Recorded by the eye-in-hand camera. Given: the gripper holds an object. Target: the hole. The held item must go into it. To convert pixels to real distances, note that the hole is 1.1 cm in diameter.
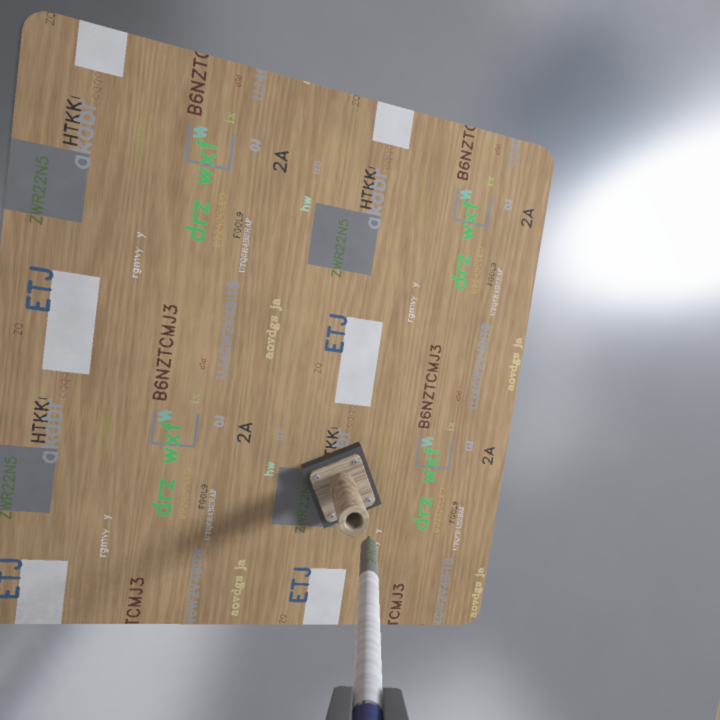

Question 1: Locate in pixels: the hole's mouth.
(354, 521)
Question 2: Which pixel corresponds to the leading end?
(368, 536)
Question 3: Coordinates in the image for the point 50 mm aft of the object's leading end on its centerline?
(368, 585)
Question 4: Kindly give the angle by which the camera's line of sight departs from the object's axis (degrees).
26°
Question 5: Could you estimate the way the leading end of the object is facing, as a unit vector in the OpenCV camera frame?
[0.03, -0.01, 1.00]
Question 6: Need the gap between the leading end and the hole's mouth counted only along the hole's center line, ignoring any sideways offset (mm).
10.2 mm
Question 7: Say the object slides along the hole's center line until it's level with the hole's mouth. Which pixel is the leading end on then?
(365, 528)
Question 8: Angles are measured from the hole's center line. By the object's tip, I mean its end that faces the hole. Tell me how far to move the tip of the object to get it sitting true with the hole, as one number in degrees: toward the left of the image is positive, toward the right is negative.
10°
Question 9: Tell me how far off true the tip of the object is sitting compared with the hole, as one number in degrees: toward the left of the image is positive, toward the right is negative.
-10°
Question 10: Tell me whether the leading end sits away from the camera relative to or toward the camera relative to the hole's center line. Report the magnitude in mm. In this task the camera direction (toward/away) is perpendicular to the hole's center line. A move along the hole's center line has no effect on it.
Away, 7.6 mm
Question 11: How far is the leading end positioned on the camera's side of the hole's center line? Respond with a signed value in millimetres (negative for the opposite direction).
-7.6
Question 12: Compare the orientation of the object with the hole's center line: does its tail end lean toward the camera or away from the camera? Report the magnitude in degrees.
Toward, 7°
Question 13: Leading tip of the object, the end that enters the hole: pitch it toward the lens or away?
Toward the lens
